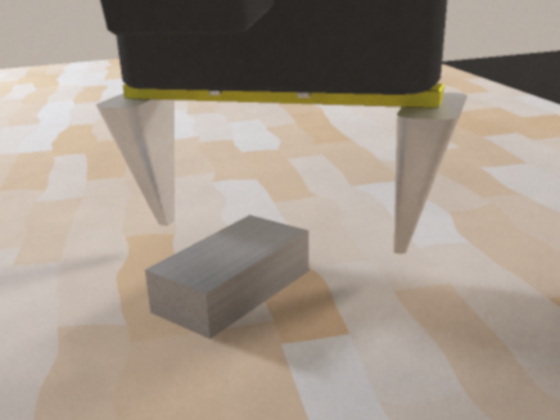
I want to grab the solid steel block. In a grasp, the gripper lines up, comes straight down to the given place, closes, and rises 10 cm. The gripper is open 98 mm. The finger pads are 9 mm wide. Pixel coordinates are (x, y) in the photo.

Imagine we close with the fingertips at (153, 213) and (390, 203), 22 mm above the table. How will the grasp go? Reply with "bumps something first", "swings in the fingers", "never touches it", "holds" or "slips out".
never touches it
